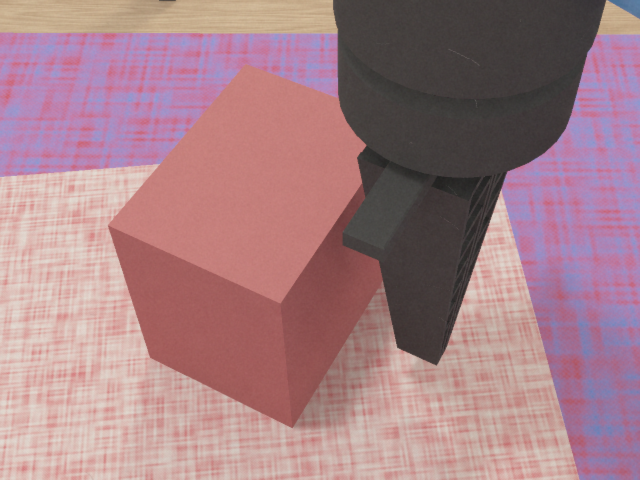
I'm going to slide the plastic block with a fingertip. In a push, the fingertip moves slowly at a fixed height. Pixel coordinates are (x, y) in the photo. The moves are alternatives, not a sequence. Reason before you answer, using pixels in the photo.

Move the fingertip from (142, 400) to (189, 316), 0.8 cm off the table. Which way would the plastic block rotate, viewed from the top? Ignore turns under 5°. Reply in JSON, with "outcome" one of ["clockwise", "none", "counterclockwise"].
Center of mass: (269, 246)
Looking along the push, its line passes 2.8 cm left of the center of mass.
Pushing on the left turns it clockwise.
Answer: {"outcome": "clockwise"}

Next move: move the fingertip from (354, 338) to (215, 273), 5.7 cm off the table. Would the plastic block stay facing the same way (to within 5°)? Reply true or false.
Center of mass: (269, 246)
Looking along the push, its line passes 2.8 cm left of the center of mass.
Pushing on the left turns it clockwise.
Answer: false
